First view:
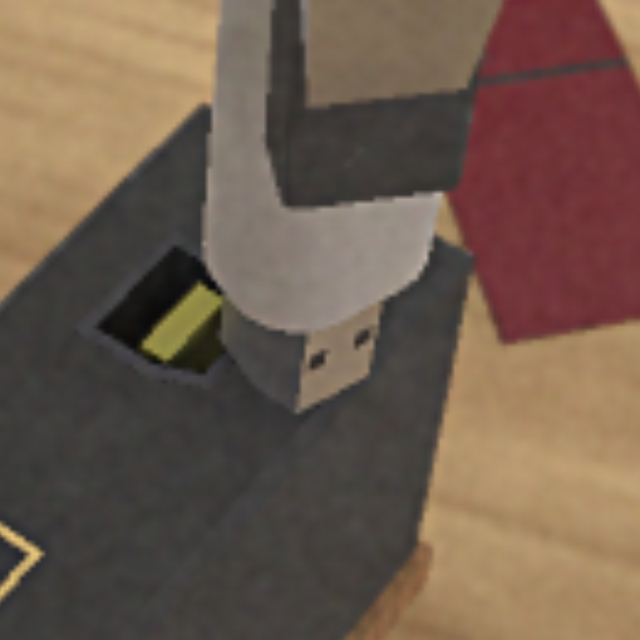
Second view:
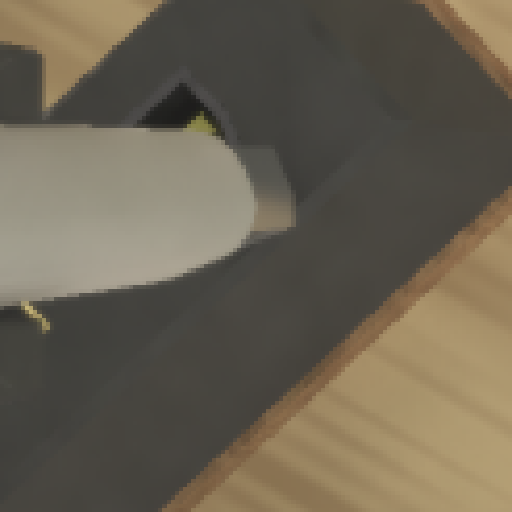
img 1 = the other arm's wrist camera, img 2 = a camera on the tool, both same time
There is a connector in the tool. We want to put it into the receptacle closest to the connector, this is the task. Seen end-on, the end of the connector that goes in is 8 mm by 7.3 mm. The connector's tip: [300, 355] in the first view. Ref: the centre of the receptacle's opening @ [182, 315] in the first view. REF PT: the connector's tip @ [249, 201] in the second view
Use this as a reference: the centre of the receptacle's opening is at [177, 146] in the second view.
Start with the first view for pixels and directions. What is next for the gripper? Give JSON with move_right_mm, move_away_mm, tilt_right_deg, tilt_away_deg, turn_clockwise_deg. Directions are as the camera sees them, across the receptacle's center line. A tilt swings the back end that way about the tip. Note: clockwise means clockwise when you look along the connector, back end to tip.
{"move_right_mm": -7.9, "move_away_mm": 3.4, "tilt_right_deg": -2, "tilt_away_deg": 2, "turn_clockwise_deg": -21}
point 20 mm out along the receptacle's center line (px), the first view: [184, 115]
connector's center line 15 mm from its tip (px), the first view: [320, 219]
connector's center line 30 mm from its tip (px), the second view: [19, 216]
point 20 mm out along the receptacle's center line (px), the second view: [20, 131]
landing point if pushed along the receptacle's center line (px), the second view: [254, 201]
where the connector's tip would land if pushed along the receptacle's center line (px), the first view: [300, 362]
